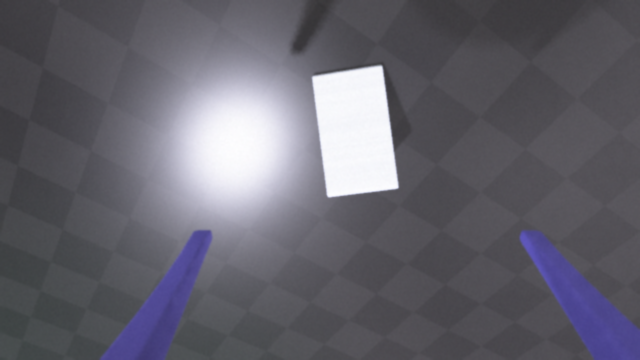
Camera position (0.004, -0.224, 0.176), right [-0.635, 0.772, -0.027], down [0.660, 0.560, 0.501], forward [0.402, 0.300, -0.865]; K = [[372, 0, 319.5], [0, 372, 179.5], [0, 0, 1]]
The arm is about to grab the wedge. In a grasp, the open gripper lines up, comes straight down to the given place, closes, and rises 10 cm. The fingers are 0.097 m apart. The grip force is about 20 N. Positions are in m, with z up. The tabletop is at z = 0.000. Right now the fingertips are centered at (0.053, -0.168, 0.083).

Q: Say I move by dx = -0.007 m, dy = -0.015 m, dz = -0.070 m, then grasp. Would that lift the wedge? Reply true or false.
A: false
